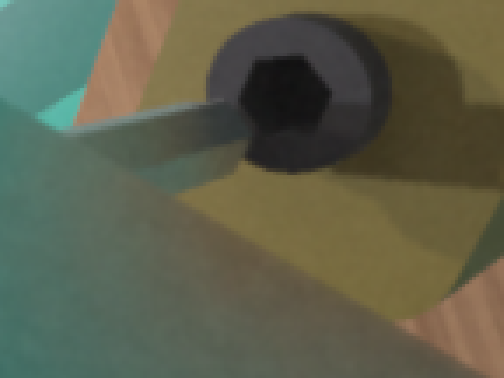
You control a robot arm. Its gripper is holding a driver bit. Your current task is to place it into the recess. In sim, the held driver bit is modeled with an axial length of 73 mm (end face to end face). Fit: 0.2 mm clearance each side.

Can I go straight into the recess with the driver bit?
No. Swing the driver bit's back end 5.1° to the far side, pivoting on its tip. Shift the driver bit 0.1 cm toward the top of the picture and 0.6 cm to the near side. Then guide it straight in.

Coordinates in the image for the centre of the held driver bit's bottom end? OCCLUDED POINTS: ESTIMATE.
(210,137)

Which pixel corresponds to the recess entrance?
(284,96)

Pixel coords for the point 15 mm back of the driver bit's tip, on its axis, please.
(137,157)

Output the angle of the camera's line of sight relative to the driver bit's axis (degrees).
21.8°

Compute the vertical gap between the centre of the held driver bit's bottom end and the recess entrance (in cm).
0.3 cm

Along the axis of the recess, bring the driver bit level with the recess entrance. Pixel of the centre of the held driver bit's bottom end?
(224,132)

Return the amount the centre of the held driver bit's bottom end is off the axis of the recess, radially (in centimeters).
0.6 cm
